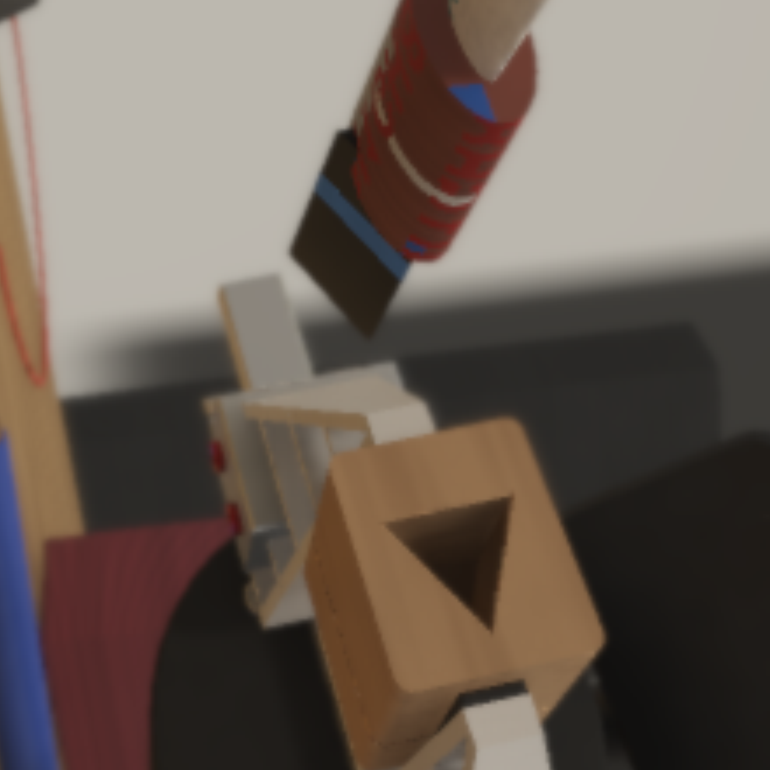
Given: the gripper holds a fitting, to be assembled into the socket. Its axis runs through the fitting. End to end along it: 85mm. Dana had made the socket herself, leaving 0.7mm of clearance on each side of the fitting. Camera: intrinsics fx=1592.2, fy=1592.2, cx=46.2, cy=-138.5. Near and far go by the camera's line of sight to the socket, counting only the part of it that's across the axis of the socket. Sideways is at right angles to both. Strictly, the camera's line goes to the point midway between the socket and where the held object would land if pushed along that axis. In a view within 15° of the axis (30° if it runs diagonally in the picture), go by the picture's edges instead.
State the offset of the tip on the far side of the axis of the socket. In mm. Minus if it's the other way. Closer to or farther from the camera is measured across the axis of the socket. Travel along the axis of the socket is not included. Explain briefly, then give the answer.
Tip at [350, 280], socket at [461, 547]
Gap along the axis ≈ 24.1 mm
Pushed straight in, it lands at [326, 390]
Its miss has a component of 91.4 px further from the camera
Scale that way ≈ 10.09 px/mm
Offset = 91.4 / 10.09 = 9.1 mm
Answer: 9.1
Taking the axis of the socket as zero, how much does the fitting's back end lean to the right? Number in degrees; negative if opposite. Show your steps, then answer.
Tip at [350, 280]
30 mm back along its center line: [436, 103]
If it were straight, that would be at [391, 94]
The difference has a component of 44.9 px to the right
At about 14.18 px/mm, that's 44.9 / 14.18 = 3.2 mm
Its back end leans asin(3.2 / 30) = 6° that way, so its tip points to the left
Answer: 6
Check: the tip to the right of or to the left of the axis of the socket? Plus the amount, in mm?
Left, 16.1 mm
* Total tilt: 6°
